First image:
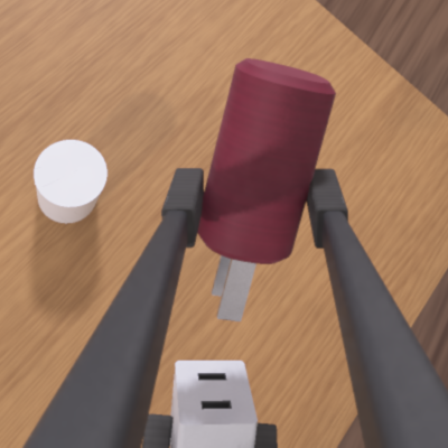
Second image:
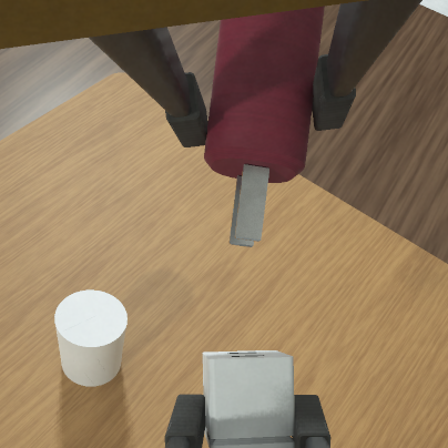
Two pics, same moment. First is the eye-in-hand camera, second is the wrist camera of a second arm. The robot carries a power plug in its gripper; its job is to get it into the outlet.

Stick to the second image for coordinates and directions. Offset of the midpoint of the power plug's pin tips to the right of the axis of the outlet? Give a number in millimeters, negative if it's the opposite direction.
0.4
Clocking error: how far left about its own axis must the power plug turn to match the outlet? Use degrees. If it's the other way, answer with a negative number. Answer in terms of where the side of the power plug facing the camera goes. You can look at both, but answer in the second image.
1
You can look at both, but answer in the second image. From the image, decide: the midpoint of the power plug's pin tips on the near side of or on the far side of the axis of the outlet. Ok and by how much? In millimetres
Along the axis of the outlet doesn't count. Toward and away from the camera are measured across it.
Near side, 4.6 mm
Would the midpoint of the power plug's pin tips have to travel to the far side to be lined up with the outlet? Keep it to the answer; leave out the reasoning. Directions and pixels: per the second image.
Yes
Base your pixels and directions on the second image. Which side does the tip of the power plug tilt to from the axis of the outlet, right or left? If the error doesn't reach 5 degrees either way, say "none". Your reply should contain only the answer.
Left
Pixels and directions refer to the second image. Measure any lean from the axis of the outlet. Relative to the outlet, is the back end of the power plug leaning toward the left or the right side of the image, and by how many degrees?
Toward the right side, 8 degrees
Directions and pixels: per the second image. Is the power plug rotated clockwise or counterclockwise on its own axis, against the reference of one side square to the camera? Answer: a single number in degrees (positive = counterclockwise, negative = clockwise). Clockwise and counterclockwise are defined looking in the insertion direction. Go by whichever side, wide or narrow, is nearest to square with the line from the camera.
7
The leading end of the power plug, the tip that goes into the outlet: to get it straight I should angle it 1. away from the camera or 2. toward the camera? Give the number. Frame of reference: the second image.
1
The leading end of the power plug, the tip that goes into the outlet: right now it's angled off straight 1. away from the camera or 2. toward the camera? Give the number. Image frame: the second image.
2
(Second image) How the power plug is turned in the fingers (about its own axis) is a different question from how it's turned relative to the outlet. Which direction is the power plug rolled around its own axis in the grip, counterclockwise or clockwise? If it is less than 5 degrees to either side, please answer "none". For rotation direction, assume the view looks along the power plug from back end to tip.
Counterclockwise
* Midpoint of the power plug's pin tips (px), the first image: [225, 307]
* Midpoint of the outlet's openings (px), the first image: [214, 390]
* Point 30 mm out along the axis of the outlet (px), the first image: [224, 293]
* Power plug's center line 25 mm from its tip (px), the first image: [248, 220]
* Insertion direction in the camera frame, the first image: [-0.11, 0.97, 0.23]
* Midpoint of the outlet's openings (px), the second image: [244, 354]
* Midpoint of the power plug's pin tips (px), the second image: [244, 243]
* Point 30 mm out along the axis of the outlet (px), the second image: [242, 238]
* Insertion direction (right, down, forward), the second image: [0.02, 1.00, 0.05]
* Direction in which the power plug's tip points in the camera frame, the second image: [-0.12, 0.99, 0.01]
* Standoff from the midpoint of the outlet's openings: 28.3 mm
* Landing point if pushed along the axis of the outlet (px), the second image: [246, 355]
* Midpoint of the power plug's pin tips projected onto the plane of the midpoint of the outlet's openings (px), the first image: [215, 400]
